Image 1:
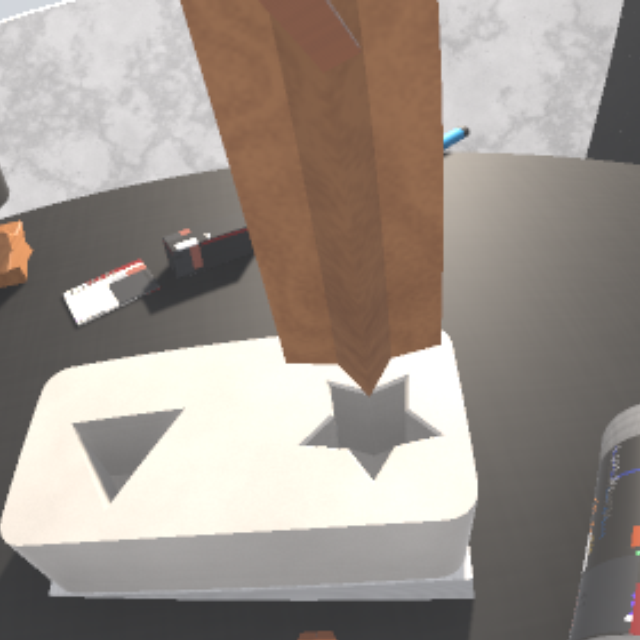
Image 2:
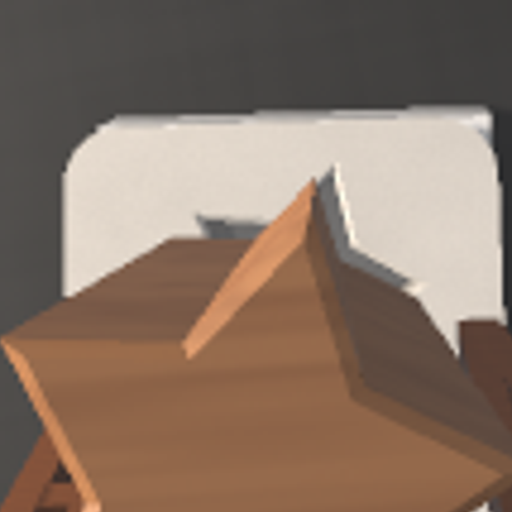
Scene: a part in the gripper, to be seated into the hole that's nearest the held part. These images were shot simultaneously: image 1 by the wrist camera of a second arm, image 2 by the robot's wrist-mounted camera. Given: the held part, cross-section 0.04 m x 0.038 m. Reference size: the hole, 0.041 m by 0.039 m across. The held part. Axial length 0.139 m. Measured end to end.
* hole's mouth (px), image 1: [370, 421]
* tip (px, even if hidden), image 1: [361, 338]
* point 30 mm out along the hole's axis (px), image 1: [362, 352]
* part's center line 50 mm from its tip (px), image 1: [339, 176]
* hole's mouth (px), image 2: [299, 287]
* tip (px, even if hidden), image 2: [284, 306]
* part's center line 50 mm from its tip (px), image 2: [276, 344]
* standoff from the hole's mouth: 35.4 mm
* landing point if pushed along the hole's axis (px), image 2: [299, 287]
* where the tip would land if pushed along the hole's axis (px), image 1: [370, 421]

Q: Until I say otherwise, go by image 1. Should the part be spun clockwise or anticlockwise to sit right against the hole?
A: clockwise

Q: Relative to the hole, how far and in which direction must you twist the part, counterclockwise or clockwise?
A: Twist it 3° clockwise.

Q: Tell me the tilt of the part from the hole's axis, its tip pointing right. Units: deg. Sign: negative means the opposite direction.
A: 0

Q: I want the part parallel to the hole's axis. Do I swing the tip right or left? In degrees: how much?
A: 0°
